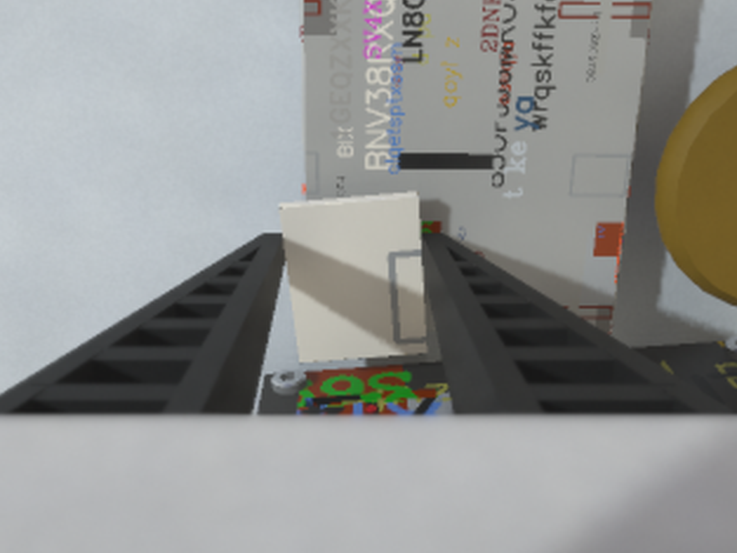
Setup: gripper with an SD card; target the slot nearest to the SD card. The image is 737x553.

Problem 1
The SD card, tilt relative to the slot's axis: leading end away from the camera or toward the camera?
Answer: away
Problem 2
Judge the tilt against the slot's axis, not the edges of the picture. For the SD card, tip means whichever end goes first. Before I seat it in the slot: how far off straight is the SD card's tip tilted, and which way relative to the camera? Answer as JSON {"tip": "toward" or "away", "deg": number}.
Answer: {"tip": "away", "deg": 6}
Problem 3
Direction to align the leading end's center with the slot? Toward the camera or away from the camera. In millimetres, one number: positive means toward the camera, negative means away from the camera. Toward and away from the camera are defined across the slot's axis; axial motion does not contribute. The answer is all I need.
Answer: 2
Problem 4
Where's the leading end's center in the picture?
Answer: [363, 355]
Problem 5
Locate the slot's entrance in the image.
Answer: [370, 397]
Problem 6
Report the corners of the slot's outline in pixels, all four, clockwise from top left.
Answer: [305, 398], [436, 388], [437, 397], [304, 406]
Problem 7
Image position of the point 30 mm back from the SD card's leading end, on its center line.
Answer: [349, 209]
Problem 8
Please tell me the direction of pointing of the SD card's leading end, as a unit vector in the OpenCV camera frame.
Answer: [0.09, 0.90, 0.42]
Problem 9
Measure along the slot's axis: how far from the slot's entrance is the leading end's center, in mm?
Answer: 8 mm
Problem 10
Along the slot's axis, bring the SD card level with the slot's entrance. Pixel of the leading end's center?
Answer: [366, 391]
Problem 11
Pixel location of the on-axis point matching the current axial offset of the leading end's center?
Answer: [367, 361]
